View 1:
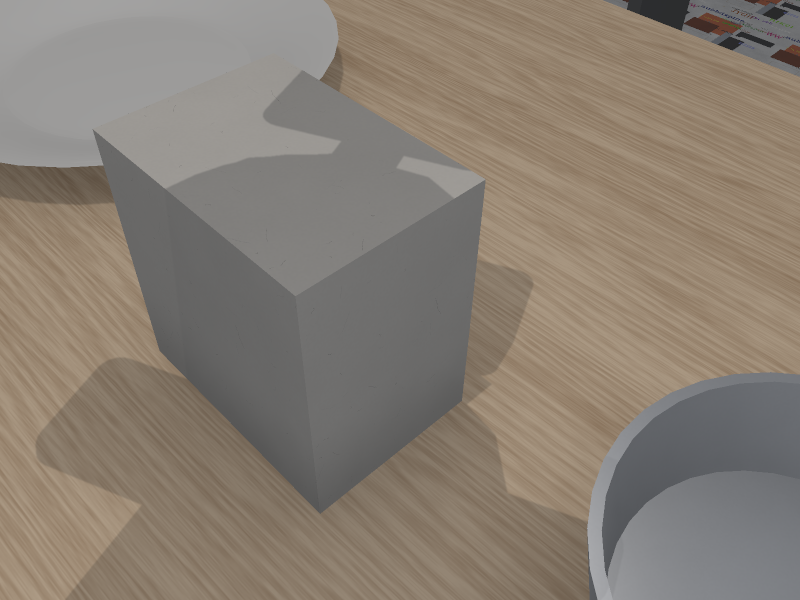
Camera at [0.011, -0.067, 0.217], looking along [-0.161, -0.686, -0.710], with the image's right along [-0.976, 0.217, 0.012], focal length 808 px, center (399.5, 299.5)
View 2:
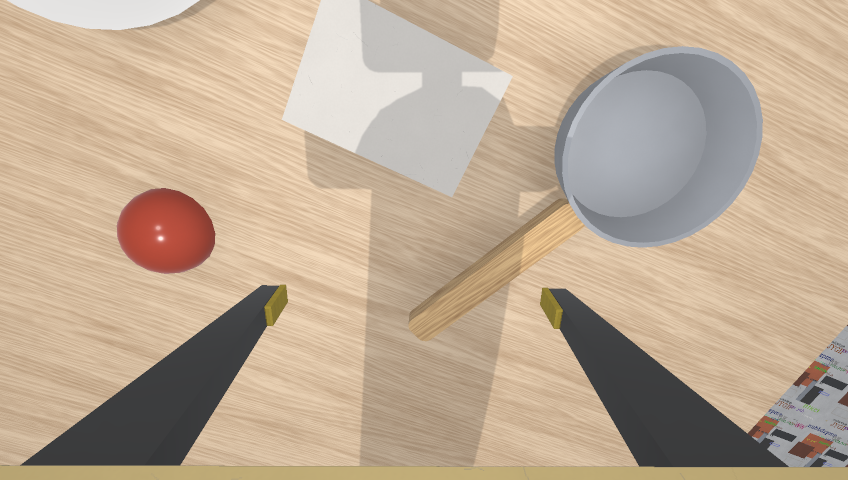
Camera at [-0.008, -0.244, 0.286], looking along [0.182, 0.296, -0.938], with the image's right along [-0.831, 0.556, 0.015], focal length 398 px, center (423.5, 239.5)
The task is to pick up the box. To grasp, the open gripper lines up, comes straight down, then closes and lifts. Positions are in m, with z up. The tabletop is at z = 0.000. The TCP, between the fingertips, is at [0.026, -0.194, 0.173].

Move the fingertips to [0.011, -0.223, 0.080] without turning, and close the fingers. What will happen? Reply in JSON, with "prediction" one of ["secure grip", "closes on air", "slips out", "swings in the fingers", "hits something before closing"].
{"prediction": "slips out"}

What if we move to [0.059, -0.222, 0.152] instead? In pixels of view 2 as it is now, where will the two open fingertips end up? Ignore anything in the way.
[183, 254] and [408, 257]

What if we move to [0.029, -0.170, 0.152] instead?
[340, 317] and [549, 319]

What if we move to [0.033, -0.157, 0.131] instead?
[359, 319] and [539, 321]

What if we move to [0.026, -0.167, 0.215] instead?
[310, 461] and [644, 462]

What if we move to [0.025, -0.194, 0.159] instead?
[302, 272] and [533, 275]

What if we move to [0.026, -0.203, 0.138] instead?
[300, 235] and [505, 237]

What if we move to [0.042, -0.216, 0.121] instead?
[262, 218] and [450, 221]

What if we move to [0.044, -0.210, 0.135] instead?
[256, 241] and [457, 244]
